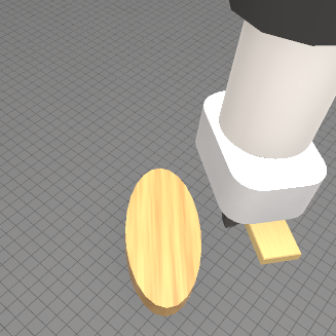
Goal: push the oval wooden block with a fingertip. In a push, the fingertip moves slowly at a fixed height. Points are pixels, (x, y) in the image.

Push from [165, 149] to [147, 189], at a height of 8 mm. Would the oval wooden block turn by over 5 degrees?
Yes.
